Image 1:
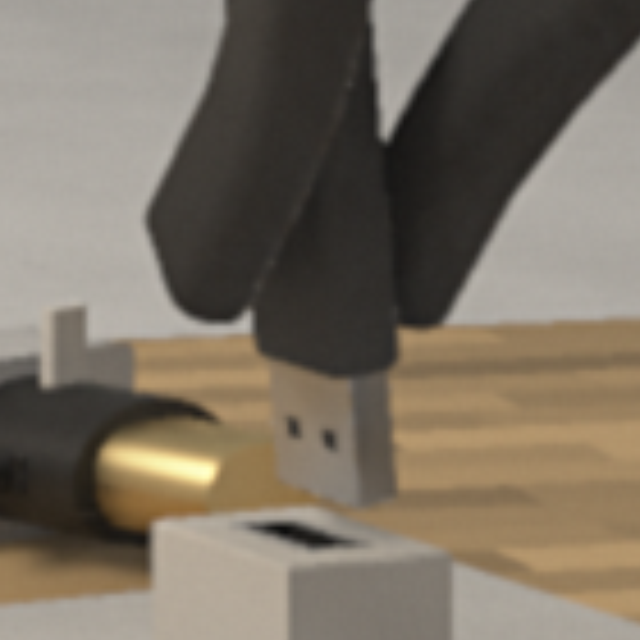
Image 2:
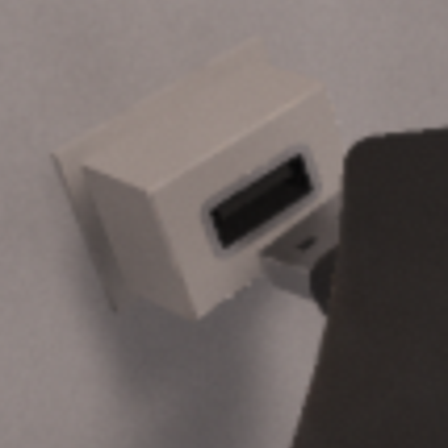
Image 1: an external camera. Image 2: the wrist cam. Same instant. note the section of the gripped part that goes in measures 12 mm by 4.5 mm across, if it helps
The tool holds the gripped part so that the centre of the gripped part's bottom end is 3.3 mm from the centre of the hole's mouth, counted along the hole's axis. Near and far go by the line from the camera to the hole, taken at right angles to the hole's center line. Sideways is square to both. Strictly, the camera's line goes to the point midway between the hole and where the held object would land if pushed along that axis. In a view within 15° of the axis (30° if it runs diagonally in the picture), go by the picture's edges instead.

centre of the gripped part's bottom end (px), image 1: (338, 489)
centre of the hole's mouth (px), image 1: (300, 535)
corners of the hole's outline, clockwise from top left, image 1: (239, 525), (289, 520), (362, 545), (311, 550)
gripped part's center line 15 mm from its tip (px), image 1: (324, 325)
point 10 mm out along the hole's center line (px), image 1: (300, 421)
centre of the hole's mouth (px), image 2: (262, 200)
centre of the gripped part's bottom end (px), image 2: (307, 237)
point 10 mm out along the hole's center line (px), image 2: (321, 223)
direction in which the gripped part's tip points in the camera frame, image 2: [-0.57, -0.09, 0.82]
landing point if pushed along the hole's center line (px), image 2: (289, 229)
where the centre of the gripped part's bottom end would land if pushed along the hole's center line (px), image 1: (337, 526)
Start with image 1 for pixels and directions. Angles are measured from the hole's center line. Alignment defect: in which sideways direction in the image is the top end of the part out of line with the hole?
Left
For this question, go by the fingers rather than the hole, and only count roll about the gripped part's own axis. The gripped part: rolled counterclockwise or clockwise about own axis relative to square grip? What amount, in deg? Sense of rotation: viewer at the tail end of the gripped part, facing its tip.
12° counterclockwise
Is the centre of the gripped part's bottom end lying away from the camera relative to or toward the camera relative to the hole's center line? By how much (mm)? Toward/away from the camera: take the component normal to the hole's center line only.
4.1 mm away
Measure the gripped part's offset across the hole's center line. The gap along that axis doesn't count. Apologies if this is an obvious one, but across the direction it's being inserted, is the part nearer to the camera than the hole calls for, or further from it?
further
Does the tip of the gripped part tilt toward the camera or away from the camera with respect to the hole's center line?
away
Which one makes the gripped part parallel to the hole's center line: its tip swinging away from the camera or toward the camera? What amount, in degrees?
8° toward
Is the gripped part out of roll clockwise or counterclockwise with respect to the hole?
counterclockwise
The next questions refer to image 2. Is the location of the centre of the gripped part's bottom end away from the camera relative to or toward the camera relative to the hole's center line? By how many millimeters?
4.9 mm away
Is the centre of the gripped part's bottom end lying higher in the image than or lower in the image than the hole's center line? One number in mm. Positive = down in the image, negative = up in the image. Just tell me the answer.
+1.8
